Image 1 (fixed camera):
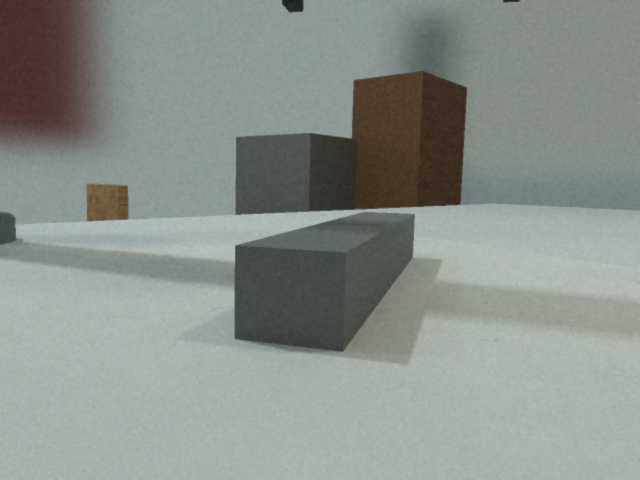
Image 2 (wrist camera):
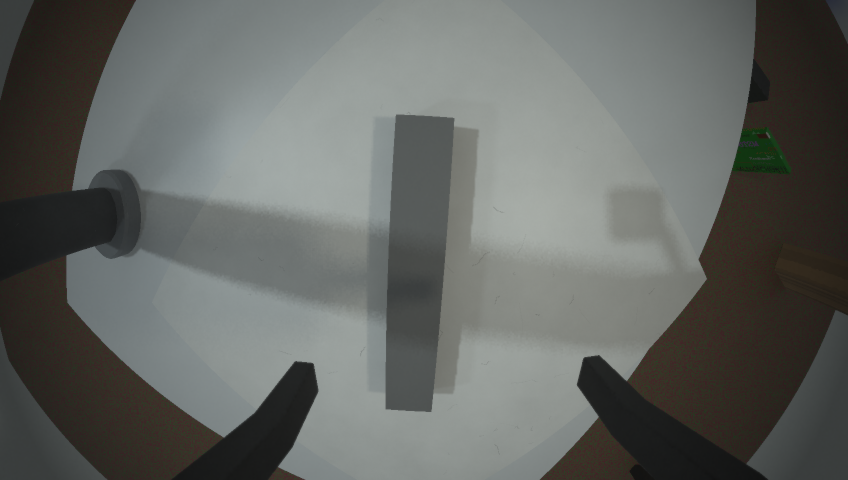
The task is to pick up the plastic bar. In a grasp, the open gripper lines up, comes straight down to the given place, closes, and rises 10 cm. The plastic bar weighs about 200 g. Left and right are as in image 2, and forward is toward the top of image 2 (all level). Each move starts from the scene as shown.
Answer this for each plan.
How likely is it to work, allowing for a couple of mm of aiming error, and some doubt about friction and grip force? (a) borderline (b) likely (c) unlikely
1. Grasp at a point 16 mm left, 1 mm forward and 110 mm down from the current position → b
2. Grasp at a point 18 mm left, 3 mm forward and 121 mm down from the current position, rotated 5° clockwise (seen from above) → b
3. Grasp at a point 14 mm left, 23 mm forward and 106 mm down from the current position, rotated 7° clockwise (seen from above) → a
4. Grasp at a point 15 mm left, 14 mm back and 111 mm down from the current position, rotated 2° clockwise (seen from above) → b
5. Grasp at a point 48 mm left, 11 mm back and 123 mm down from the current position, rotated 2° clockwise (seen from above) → c
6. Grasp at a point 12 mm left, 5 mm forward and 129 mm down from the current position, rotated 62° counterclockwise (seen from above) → c
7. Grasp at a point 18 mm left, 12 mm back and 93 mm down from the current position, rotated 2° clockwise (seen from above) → c
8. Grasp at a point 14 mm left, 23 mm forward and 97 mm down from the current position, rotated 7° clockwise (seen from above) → c
